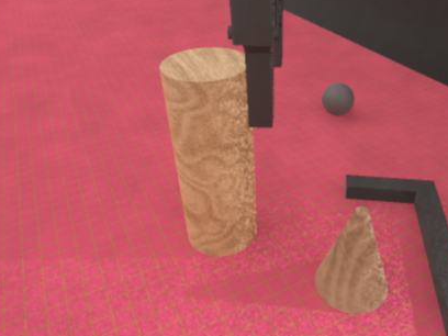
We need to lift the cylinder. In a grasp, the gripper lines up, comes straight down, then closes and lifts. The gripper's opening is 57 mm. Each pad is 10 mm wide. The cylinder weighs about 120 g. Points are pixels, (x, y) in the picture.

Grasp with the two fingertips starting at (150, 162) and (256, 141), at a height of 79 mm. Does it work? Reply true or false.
false
